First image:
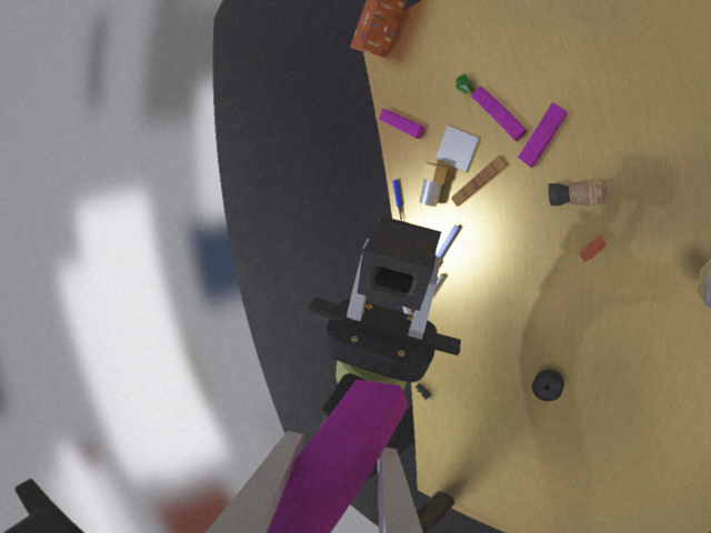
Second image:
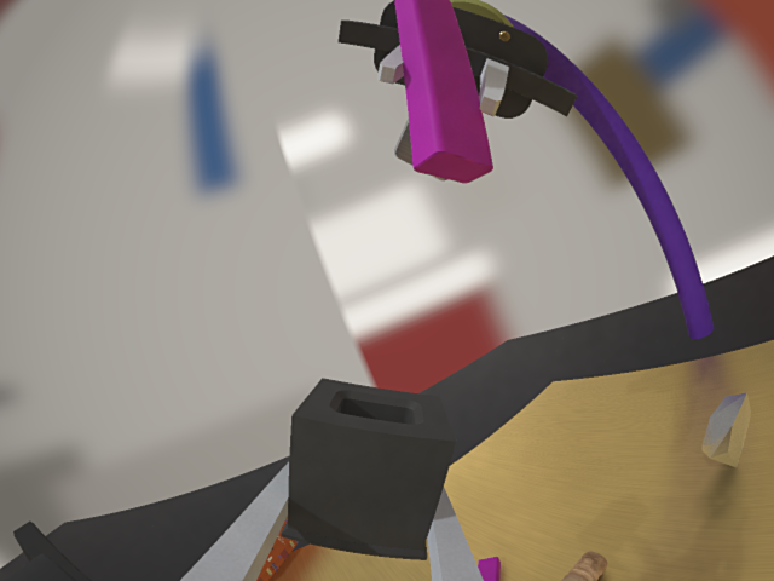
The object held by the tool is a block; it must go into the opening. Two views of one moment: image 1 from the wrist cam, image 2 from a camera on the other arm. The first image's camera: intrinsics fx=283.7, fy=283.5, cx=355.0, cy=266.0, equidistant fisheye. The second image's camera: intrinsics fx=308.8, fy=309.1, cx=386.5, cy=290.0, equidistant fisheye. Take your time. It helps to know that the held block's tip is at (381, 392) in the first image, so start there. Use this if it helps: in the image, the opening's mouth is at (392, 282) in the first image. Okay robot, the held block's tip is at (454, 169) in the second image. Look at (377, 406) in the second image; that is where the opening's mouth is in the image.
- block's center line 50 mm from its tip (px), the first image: (300, 509)
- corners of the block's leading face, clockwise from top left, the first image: (354, 378), (401, 384), (409, 407), (364, 399)
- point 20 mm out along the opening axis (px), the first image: (383, 308)
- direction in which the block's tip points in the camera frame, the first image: [0.49, -0.42, 0.77]
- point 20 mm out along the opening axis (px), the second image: (389, 330)
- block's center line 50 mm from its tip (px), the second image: (432, 41)
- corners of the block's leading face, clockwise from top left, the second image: (410, 171), (439, 150), (497, 169), (466, 184)
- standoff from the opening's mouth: 62.1 mm
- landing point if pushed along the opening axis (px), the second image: (417, 412)
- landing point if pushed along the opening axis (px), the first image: (411, 288)

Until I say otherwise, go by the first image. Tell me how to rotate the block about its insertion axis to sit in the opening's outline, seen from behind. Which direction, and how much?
Clockwise, 29.6 degrees

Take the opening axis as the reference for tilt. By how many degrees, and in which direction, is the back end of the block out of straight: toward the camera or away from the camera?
4.4°, toward the camera

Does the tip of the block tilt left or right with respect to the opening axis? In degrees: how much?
right, 11.9°

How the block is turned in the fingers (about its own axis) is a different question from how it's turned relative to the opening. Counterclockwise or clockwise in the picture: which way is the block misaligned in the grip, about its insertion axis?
counterclockwise

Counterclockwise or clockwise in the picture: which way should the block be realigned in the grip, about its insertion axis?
clockwise
